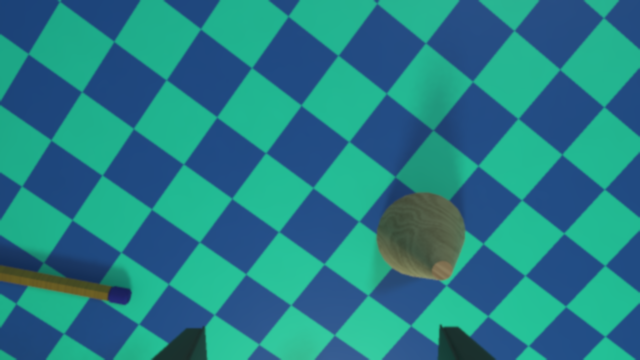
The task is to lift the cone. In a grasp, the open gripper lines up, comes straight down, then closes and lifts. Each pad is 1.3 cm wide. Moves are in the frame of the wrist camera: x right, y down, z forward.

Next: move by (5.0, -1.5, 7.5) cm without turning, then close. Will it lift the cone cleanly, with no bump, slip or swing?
Yes.
